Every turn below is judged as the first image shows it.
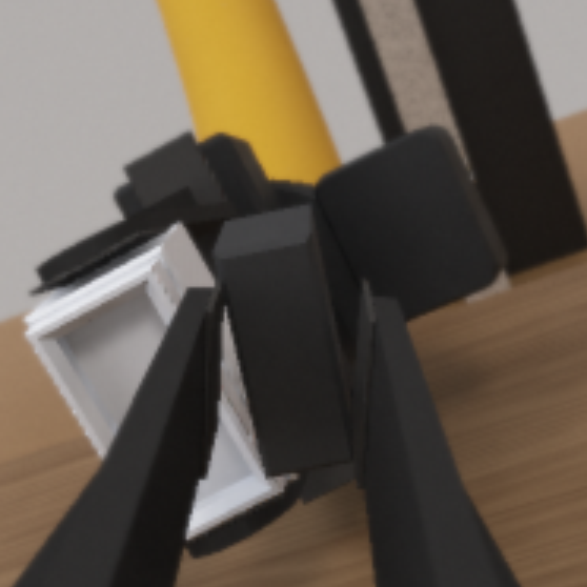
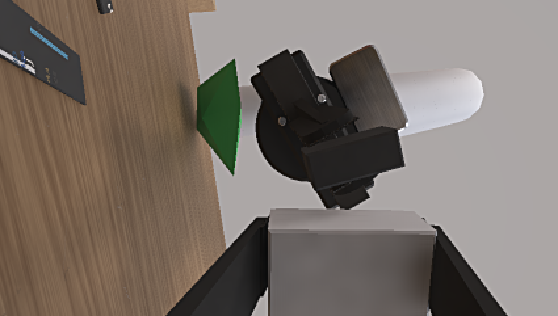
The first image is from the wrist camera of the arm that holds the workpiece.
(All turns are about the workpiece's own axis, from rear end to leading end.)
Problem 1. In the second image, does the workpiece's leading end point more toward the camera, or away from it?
Toward

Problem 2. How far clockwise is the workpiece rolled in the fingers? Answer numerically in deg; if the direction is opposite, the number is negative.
-15
